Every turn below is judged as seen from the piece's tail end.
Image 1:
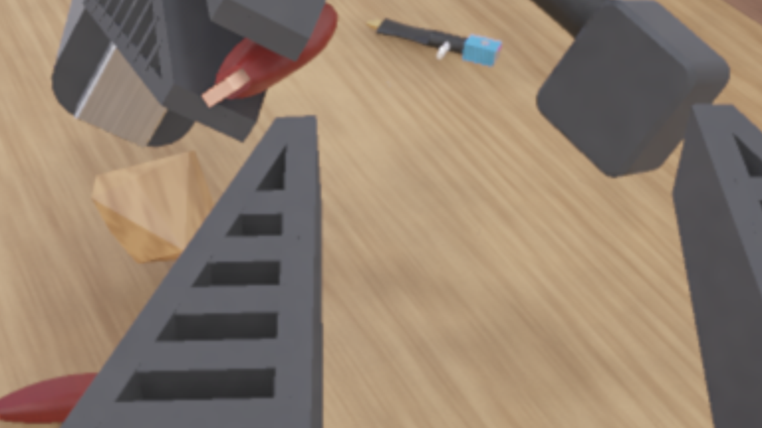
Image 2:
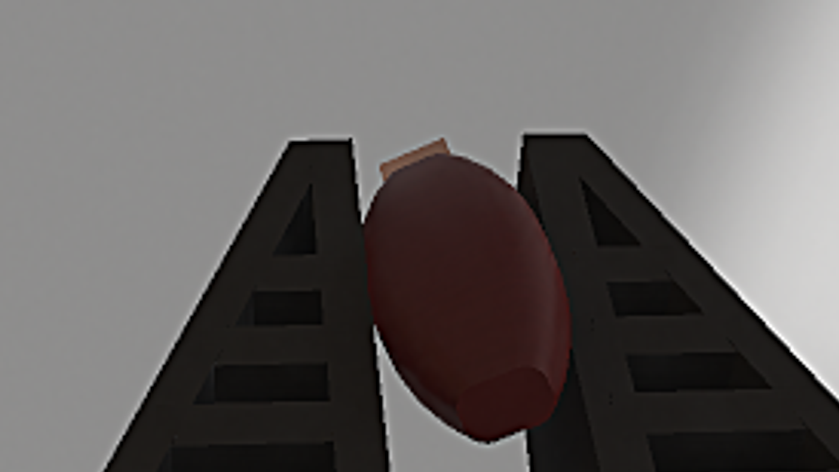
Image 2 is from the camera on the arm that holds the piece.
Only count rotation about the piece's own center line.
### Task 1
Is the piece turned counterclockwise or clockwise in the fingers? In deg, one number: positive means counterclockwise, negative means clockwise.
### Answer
22.3
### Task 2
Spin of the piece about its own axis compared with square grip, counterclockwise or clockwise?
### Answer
counterclockwise
